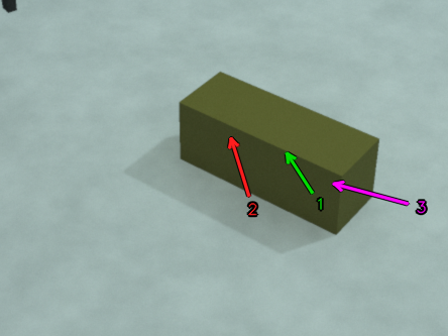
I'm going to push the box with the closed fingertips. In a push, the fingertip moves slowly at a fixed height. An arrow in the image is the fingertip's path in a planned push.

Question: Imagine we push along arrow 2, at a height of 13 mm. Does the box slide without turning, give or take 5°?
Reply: No
